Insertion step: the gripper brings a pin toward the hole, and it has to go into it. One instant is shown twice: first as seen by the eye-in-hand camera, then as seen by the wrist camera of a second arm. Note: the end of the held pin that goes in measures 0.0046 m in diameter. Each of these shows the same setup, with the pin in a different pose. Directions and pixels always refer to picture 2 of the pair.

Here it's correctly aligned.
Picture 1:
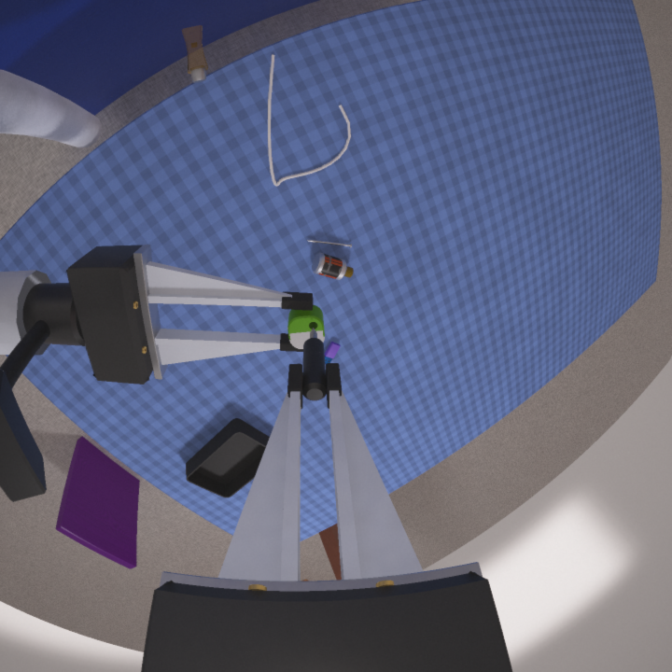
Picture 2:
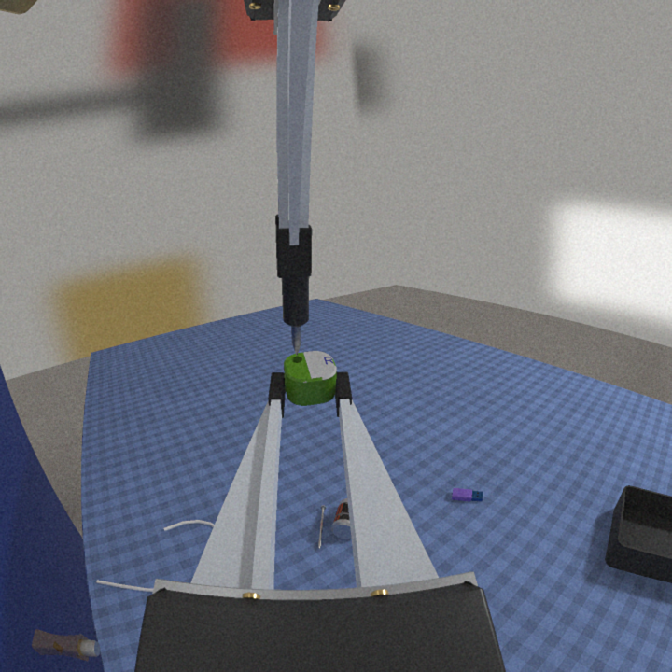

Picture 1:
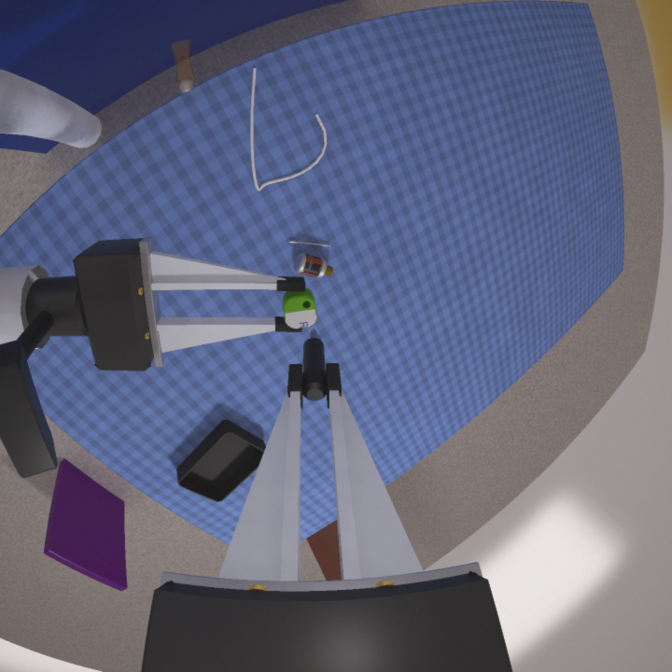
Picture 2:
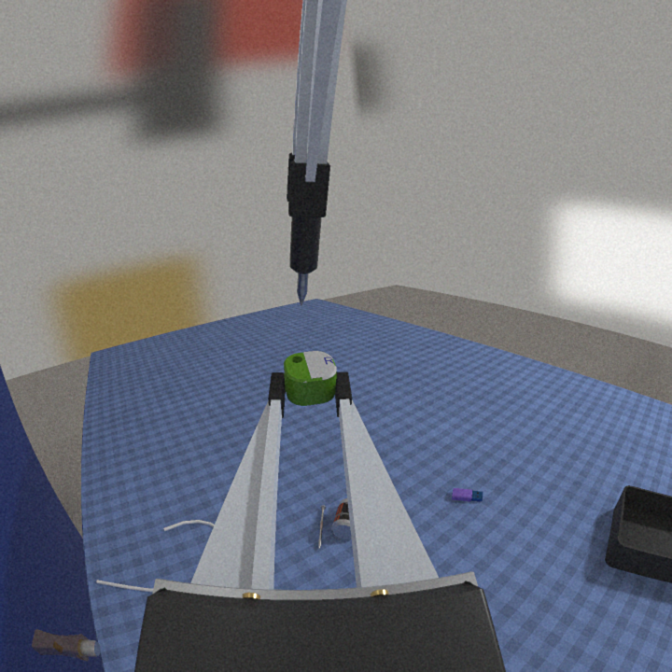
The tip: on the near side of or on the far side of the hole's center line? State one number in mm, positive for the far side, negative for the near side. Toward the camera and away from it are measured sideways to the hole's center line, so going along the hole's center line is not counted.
2.0
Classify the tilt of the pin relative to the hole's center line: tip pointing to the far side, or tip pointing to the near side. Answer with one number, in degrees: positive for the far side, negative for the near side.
4.9
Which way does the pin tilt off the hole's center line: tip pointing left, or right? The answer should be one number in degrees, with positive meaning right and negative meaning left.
-2.9
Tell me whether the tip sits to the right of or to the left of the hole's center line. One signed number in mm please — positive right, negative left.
2.5
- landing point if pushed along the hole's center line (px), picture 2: x=302, y=357
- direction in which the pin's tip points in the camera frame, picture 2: [-0.09, 0.78, 0.62]
